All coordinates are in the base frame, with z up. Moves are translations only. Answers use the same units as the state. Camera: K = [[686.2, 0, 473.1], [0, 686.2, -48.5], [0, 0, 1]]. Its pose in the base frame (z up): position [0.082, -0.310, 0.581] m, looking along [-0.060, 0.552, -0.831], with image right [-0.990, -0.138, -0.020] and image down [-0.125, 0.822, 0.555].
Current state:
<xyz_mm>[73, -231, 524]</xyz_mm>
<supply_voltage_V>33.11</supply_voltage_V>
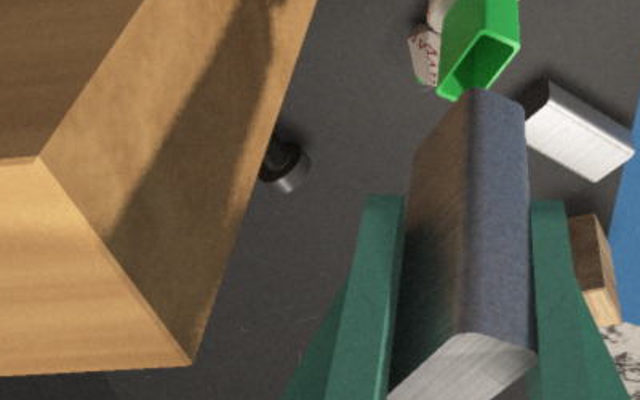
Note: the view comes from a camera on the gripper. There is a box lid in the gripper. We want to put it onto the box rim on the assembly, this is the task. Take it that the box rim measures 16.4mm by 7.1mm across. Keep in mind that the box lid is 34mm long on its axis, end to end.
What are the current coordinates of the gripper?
[73, -231, 524]

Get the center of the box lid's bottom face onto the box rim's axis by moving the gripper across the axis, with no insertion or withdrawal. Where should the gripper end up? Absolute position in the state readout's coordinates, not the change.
[72, -233, 524]

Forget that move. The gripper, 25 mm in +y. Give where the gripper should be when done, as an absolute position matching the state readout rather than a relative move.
[73, -206, 524]
